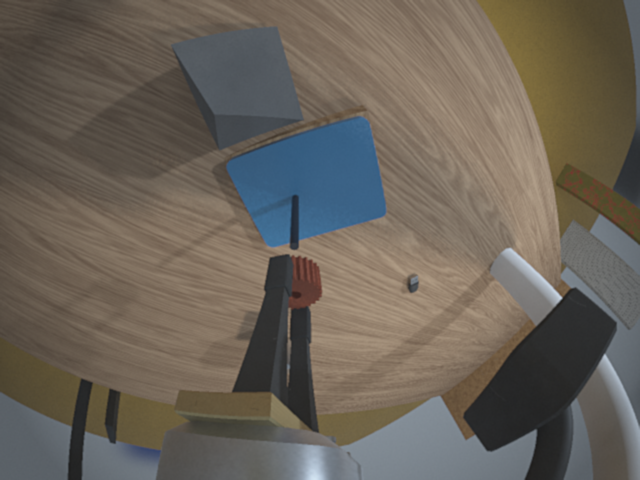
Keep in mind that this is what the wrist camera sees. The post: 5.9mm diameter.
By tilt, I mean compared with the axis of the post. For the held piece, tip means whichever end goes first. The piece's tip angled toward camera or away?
toward
